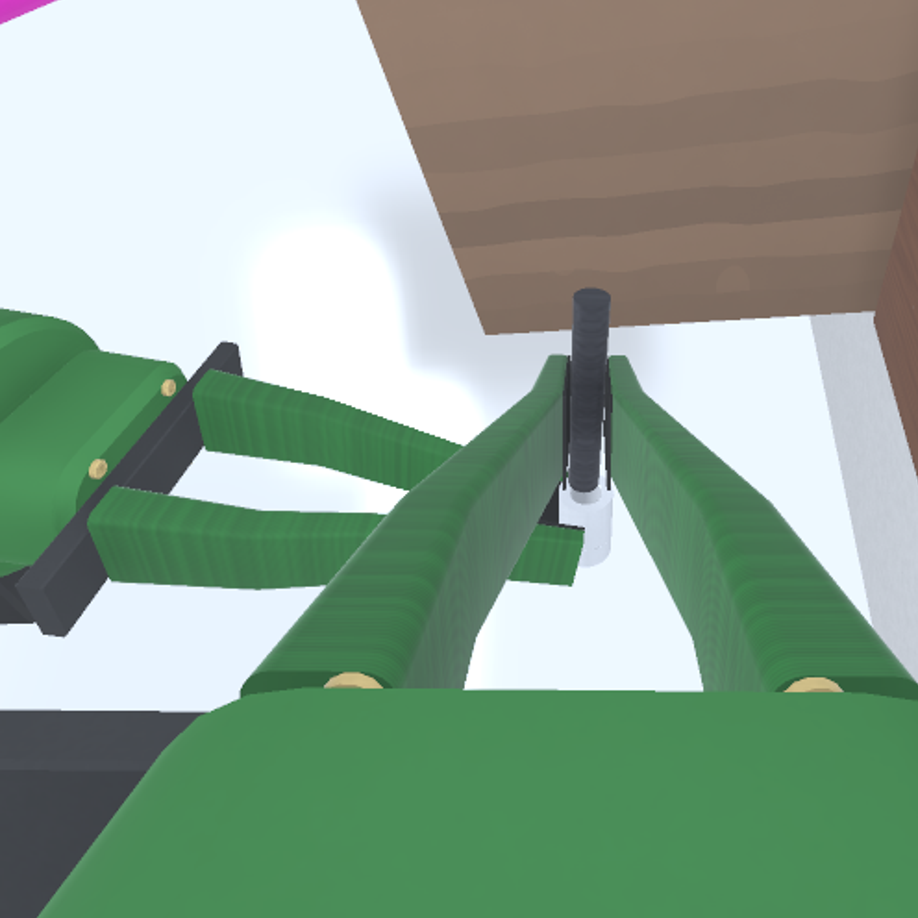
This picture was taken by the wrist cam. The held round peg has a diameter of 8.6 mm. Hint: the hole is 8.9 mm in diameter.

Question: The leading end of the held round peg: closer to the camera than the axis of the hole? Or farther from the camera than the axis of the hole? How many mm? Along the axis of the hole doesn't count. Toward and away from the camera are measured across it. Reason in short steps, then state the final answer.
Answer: Leading end at (583, 481), hole at (585, 491)
Gap along the axis ≈ 6.4 mm
Pushed straight in, it lands at (583, 497)
Its miss has a component of 5.7 px closer to the camera
Scale that way ≈ 2.59 px/mm
Offset = 5.7 / 2.59 = 2.2 mm
Answer: closer, 2.2 mm
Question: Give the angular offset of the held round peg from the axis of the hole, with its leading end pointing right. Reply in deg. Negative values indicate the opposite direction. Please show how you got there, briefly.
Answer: Leading end at (583, 481)
50 mm back along its center line: (590, 331)
If it were straight, that would be at (584, 331)
The difference has a component of 5.7 px right
At about 4.28 px/mm, that's 5.7 / 4.28 = 1.3 mm
Its back end leans asin(1.3 / 50) = 1° that way, so its leading end points left
Answer: -1
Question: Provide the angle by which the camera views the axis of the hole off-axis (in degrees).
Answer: 43°
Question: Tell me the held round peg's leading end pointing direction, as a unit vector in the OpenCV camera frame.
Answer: [-0.04, 0.78, 0.62]
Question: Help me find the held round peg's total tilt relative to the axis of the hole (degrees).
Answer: 2°
